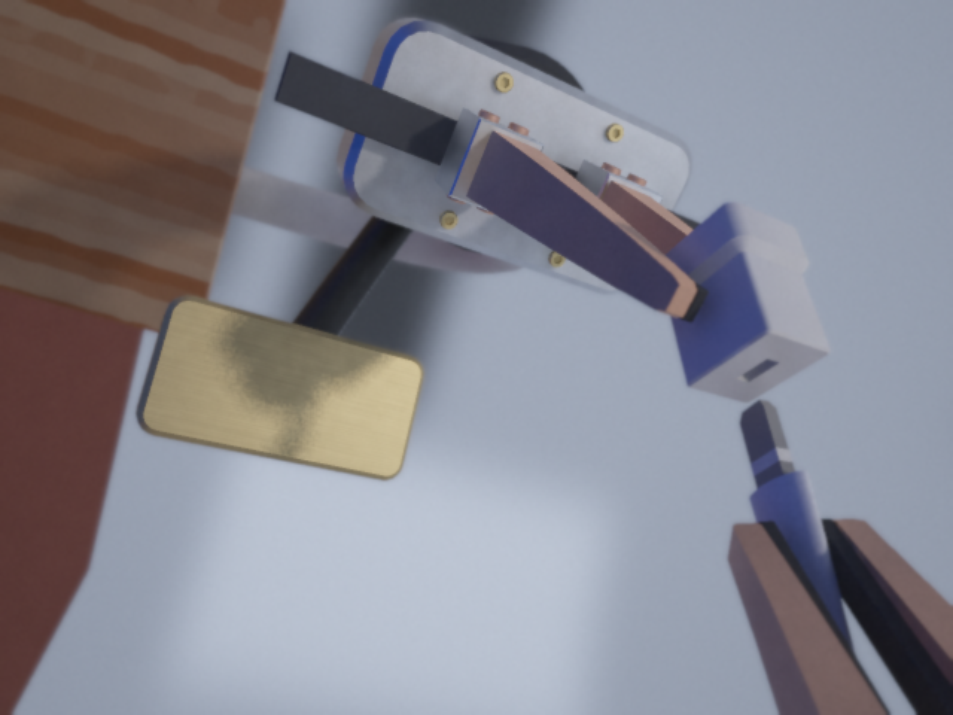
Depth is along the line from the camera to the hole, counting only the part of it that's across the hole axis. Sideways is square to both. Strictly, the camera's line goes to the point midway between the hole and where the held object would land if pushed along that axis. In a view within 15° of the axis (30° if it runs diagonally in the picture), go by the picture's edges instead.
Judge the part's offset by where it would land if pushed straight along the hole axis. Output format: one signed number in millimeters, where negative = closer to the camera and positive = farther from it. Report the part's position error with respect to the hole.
7.8
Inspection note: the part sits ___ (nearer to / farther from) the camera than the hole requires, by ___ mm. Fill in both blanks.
Farther from, 7.8 mm
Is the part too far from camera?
Yes
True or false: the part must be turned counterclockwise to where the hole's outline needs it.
False
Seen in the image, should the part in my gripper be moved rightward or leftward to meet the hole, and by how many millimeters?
Rightward, 1.8 mm
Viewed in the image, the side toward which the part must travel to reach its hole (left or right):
Right
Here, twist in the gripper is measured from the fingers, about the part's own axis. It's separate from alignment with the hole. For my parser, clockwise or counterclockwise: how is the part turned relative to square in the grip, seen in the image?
clockwise
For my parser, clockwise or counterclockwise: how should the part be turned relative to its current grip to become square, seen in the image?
counterclockwise
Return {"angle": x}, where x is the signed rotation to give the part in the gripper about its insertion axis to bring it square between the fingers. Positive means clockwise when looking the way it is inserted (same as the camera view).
{"angle": -21}
